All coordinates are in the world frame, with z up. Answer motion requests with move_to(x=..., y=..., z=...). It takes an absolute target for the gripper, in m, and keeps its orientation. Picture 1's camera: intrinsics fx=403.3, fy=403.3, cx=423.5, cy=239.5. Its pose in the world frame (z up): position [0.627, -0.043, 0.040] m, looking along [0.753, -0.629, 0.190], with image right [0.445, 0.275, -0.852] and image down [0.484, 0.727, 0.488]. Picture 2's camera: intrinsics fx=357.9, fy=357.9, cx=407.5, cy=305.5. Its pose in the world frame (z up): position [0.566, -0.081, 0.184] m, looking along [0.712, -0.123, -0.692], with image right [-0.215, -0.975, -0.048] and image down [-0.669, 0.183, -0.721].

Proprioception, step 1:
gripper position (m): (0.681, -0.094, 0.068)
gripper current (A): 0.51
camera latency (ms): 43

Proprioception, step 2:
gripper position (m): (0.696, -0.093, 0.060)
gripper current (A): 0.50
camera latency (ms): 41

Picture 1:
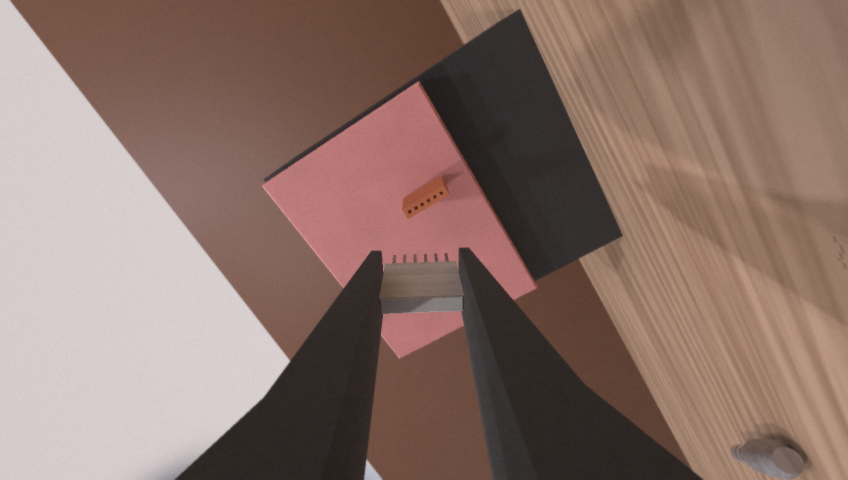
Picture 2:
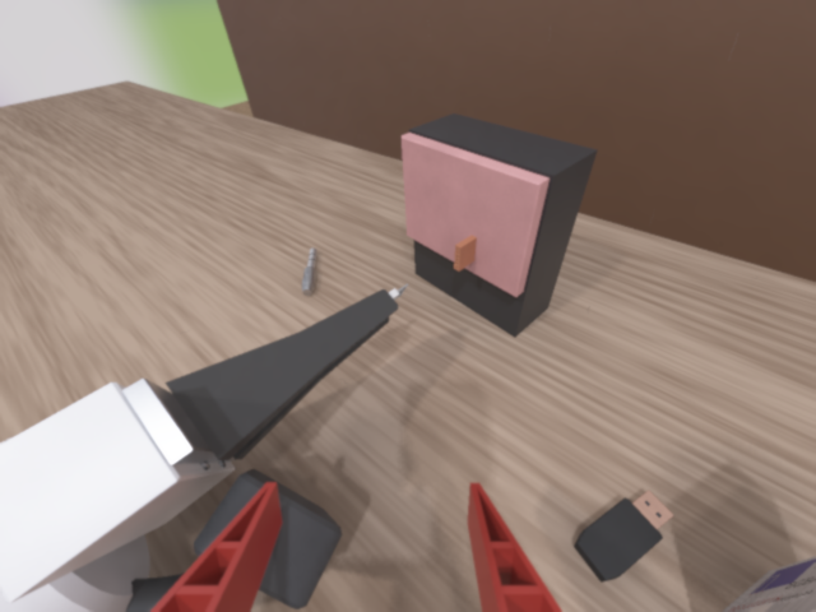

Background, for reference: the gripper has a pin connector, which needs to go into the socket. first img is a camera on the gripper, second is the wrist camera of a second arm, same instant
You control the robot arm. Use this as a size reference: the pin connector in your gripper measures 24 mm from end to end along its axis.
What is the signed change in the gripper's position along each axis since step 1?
(0.015, 0.001, -0.008)
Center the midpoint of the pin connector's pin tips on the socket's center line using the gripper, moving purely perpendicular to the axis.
move_to(x=0.697, y=-0.093, z=0.058)
